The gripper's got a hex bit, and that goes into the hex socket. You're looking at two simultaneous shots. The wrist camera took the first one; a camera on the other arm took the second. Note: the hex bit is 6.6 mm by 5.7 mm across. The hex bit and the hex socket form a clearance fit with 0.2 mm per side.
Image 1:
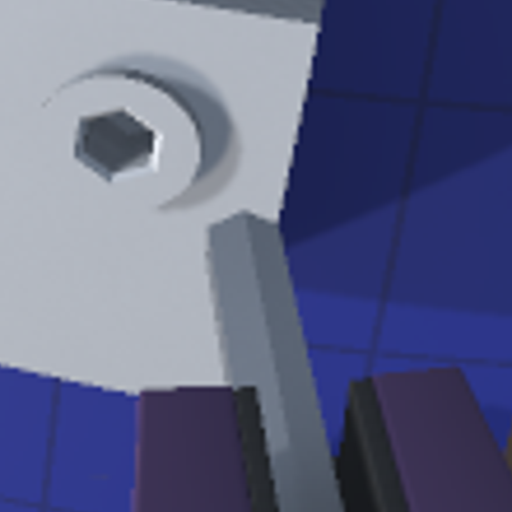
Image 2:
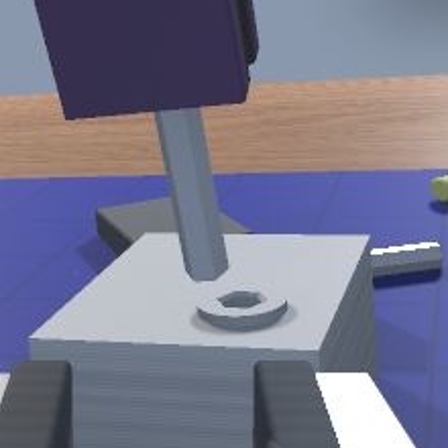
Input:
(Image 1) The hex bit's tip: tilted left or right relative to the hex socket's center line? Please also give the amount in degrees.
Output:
14 deg left
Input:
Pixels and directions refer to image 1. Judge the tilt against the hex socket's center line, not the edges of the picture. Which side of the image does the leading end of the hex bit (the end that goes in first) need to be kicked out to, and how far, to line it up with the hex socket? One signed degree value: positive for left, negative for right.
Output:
-14°
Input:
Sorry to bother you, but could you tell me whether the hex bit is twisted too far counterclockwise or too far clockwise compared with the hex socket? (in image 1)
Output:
Counterclockwise
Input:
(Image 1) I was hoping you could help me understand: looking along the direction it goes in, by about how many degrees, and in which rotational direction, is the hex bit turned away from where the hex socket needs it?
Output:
7° counterclockwise
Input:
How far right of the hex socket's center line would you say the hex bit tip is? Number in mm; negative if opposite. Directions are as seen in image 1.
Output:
12
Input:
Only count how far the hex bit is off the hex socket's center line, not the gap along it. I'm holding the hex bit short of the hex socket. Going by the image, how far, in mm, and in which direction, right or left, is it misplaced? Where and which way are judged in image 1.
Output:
12 mm, right
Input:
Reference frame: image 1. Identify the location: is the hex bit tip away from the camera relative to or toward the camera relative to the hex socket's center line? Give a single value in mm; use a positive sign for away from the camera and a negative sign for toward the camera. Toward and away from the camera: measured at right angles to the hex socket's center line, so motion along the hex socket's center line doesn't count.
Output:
0
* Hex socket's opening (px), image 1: [117, 145]
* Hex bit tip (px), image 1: [241, 237]
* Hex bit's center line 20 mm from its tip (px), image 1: [270, 395]
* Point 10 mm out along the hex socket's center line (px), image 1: [93, 205]
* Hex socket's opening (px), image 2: [241, 299]
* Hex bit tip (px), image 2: [207, 272]
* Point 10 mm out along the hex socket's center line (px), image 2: [236, 238]
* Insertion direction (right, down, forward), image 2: [0.09, 0.98, 0.16]
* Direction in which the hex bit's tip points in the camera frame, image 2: [0.18, 0.91, 0.37]
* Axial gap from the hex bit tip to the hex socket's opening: 9 mm
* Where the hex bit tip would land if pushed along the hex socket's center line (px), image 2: [212, 328]
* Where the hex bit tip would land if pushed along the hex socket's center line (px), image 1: [254, 183]
